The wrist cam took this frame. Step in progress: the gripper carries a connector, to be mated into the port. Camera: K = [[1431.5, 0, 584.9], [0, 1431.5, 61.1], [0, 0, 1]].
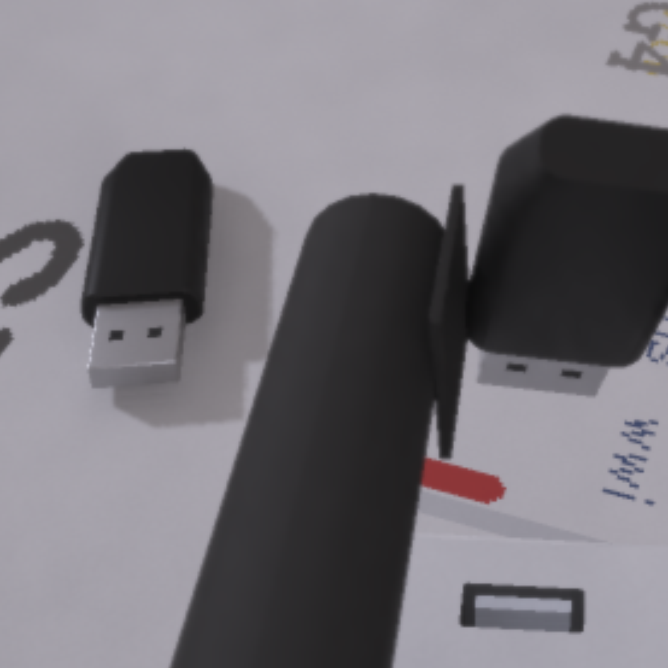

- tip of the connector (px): (537,369)
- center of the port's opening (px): (522,607)
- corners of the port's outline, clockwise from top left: (463,582), (585,589), (583,633), (458,626)
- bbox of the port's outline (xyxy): [458, 582, 585, 633]
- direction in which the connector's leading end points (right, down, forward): [-0.16, 0.53, 0.83]
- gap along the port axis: 18.6 mm
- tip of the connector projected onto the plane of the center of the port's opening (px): (533,483)
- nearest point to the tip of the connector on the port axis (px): (527,494)
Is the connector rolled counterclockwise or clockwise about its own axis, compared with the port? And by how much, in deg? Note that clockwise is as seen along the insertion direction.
1° counterclockwise
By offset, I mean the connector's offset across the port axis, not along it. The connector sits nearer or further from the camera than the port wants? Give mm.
Further, 14.6 mm.
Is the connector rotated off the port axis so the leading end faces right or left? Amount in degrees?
7° left
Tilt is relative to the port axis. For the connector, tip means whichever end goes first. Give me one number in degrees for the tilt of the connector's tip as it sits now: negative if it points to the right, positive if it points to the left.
+7°
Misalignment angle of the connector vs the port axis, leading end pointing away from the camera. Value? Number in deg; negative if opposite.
19
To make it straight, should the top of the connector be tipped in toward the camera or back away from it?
It should be tipped 19 degrees back away from the camera.
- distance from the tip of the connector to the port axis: 14.6 mm
